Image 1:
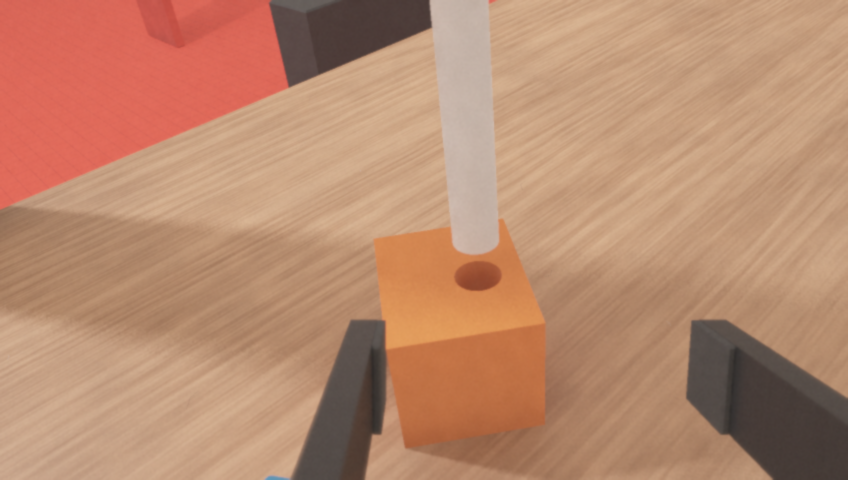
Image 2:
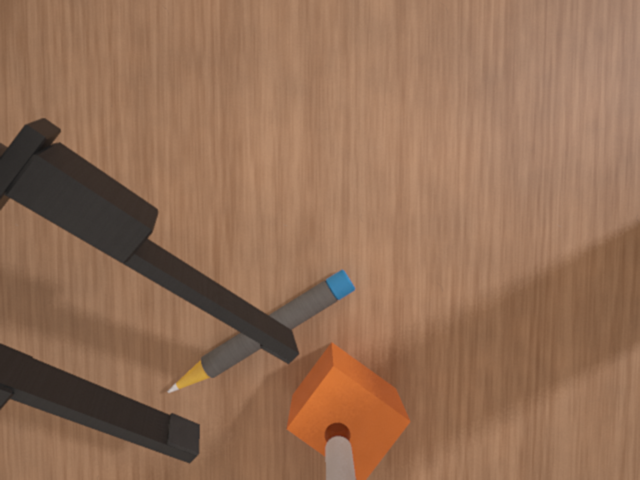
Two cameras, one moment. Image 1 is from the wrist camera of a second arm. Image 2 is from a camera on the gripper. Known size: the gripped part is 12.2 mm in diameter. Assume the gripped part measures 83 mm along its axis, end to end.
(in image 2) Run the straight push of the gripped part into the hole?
Yes. It's lined up and straight, so push it straight in.

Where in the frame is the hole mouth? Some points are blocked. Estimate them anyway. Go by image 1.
[477, 275]

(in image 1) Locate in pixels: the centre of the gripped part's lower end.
[475, 240]

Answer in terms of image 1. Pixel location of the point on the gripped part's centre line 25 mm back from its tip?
[469, 157]

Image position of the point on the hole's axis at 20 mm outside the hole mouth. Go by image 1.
[473, 215]

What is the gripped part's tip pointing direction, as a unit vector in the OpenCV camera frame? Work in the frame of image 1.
[0.10, 0.81, 0.58]

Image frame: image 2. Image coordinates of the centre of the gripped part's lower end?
[338, 449]

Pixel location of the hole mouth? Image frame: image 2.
[337, 435]

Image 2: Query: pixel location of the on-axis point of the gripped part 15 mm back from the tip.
[340, 469]

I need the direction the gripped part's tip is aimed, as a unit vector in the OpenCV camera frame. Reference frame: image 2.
[0.01, -0.05, 1.00]

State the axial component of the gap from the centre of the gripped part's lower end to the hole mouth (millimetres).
11.9

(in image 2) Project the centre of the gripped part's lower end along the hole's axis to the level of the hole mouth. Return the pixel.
[337, 435]

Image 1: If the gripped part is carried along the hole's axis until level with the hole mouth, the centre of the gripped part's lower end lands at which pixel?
[478, 275]

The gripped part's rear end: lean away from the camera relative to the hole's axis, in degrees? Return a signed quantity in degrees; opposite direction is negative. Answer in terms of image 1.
0.4
